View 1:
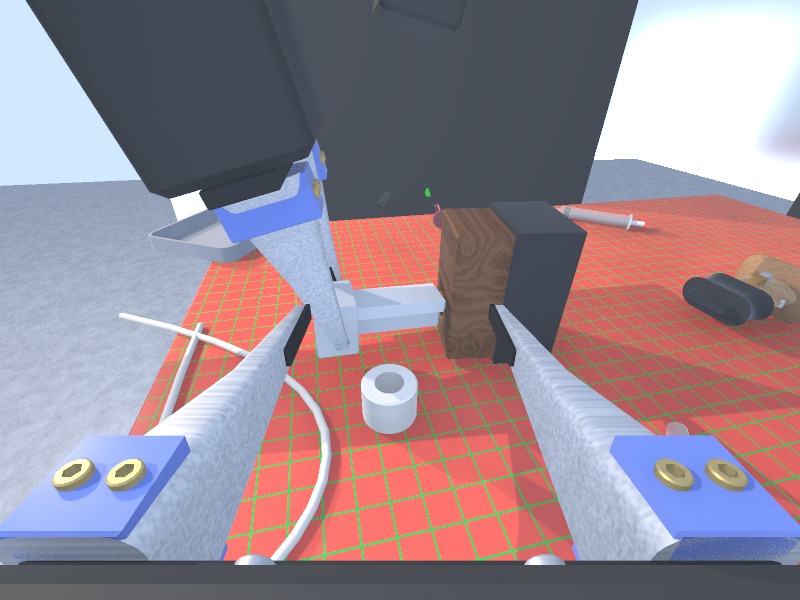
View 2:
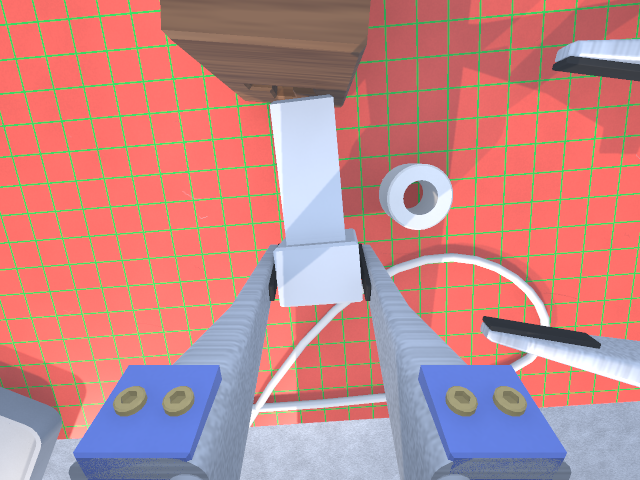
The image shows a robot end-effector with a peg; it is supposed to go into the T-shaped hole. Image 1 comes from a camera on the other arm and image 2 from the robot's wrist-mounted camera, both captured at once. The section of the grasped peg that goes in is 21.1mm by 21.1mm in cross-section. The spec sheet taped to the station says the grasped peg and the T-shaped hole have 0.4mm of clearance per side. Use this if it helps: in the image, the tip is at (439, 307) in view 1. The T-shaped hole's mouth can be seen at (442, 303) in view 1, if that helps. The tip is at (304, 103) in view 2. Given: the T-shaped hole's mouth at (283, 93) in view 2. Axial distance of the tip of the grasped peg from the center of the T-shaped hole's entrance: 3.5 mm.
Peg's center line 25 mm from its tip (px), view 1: (397, 311)
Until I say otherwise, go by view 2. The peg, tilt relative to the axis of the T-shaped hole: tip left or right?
Left
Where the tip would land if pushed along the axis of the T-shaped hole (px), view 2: (304, 93)
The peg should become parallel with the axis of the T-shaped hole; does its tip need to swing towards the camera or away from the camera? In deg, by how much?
3° towards
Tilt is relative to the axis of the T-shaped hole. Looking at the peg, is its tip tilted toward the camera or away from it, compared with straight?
away
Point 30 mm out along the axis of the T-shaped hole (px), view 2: (280, 176)
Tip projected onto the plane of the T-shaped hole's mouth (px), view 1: (444, 306)
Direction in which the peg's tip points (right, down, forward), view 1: [0.97, -0.09, 0.22]
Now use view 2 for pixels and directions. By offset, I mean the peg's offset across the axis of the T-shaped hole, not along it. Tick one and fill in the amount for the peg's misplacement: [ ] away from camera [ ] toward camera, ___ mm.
Toward camera, 3.8 mm
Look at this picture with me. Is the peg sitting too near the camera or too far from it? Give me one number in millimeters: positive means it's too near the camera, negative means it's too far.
+3.8 mm
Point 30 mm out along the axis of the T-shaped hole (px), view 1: (392, 305)
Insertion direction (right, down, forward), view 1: [1.00, -0.03, 0.07]
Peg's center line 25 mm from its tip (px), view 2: (311, 174)
